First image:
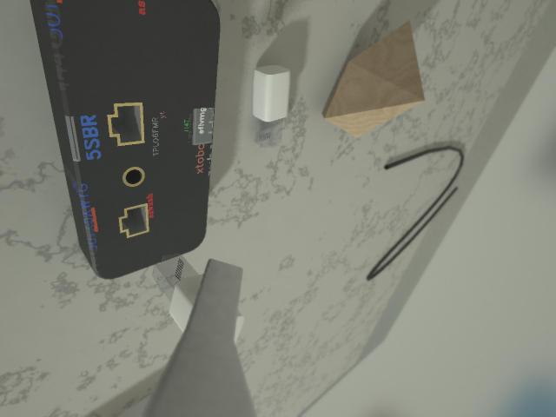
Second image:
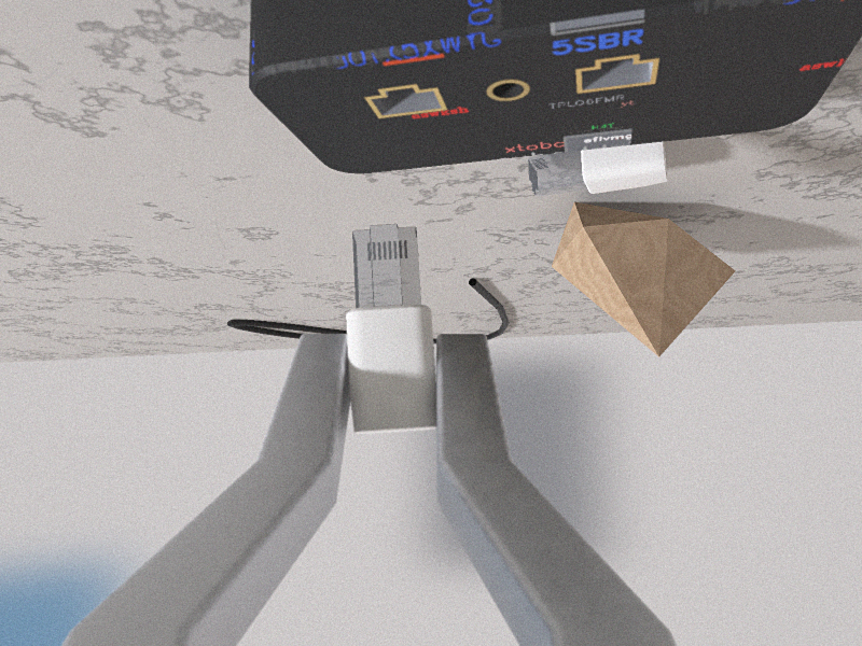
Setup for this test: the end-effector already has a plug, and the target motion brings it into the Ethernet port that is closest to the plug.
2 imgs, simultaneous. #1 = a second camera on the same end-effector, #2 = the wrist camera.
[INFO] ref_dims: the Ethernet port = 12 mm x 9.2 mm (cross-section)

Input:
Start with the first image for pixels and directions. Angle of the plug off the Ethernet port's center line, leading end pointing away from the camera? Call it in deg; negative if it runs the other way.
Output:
3
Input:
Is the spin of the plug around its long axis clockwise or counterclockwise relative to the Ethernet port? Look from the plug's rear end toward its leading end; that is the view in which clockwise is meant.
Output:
Clockwise
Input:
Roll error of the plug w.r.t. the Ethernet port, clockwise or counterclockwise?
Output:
Clockwise
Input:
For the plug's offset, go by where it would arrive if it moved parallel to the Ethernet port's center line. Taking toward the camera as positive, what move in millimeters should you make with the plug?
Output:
4 mm
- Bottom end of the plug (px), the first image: (167, 267)
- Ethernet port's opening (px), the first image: (137, 220)
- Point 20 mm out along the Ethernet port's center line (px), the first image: (160, 249)
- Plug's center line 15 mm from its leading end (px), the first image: (188, 293)
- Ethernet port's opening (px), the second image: (406, 103)
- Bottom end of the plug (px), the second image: (385, 233)
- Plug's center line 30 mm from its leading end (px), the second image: (394, 395)
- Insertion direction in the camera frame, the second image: [-0.02, -0.99, 0.17]
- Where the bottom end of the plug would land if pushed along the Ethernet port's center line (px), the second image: (384, 106)
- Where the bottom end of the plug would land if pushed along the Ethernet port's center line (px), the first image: (138, 229)
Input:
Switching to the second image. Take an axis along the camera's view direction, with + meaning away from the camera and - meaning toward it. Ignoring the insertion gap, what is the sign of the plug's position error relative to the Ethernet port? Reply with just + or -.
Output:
+
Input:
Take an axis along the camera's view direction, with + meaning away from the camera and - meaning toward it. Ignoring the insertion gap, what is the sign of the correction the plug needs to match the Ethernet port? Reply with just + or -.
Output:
-
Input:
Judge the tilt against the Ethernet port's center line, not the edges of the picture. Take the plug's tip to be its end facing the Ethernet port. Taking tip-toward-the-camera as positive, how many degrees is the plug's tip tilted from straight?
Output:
-2 degrees
